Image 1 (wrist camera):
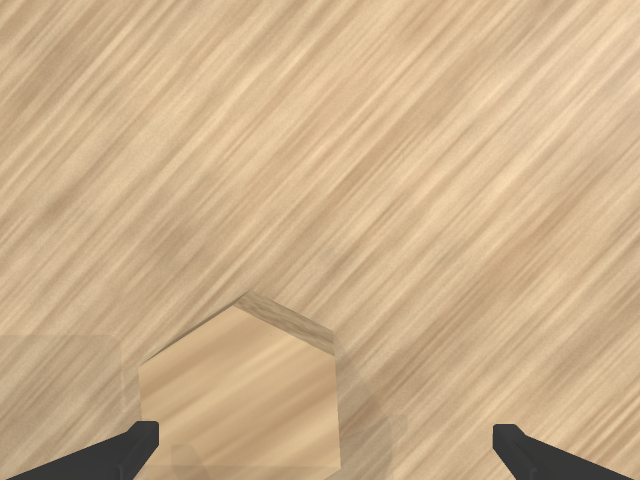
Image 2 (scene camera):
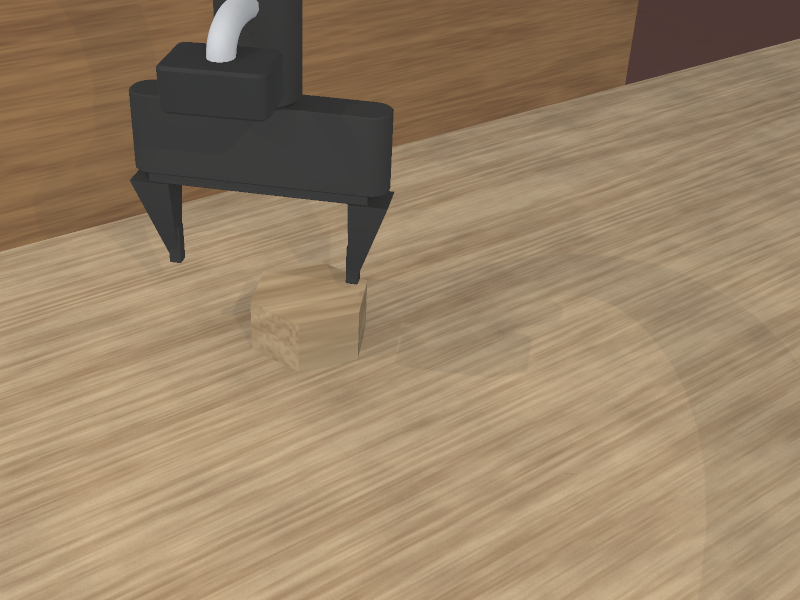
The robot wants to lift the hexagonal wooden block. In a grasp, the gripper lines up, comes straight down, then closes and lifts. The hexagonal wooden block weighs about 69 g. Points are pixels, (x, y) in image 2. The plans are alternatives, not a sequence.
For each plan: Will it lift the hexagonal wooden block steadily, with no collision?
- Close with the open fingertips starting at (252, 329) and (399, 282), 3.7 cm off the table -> No.
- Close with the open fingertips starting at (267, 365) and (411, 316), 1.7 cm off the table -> No.
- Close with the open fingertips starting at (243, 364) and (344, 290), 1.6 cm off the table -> Yes.
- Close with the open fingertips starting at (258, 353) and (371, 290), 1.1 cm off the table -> Yes.
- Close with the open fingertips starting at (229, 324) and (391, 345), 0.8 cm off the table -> Yes.
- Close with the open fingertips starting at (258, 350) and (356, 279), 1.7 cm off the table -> Yes.
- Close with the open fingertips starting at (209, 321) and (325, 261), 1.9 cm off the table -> No.
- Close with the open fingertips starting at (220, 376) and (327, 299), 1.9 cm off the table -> No.
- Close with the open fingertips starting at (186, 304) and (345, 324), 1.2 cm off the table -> No.
